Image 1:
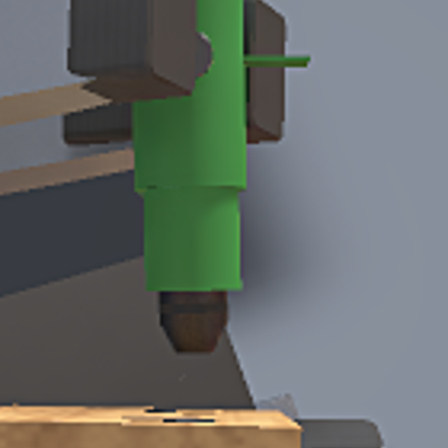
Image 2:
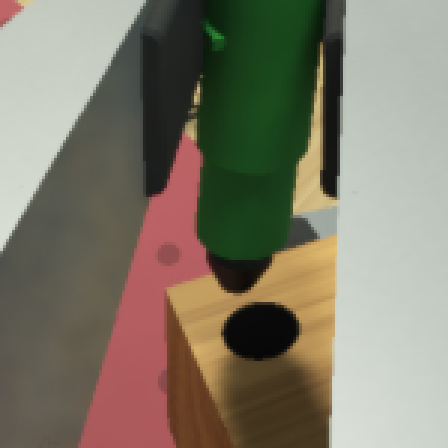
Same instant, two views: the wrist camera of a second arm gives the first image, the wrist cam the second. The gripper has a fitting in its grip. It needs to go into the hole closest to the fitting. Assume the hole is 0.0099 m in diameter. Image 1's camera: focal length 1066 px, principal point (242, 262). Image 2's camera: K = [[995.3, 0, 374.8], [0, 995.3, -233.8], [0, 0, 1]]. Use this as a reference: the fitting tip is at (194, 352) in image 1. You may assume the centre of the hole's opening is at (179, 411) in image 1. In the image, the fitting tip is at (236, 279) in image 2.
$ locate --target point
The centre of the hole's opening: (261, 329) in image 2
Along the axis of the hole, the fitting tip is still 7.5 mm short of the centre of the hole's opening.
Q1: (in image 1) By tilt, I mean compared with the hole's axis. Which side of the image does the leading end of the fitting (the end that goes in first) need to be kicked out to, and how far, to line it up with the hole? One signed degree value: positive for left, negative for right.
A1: 3°

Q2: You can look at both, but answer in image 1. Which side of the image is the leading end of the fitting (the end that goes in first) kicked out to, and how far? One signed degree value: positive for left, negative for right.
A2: -3°

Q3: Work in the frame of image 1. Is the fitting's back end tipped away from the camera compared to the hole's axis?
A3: No

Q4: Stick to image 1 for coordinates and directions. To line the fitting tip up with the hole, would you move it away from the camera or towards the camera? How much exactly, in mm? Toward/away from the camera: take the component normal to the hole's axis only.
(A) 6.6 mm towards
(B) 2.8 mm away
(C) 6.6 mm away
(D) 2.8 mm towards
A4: D

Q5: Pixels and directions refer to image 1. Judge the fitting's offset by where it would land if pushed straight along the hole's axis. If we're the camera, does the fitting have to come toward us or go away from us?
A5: toward us
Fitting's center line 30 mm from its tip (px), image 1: (189, 120)
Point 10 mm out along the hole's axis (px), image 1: (182, 332)
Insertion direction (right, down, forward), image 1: [-0.02, 0.99, -0.10]
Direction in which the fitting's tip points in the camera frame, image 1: [0.02, 1.00, -0.02]
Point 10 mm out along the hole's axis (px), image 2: (261, 264)
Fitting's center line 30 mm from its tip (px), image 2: (259, 74)
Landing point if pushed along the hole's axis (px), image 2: (237, 328)
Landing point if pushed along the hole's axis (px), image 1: (193, 411)

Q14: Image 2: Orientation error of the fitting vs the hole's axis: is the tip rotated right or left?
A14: Left

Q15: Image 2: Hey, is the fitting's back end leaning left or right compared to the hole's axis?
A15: Right
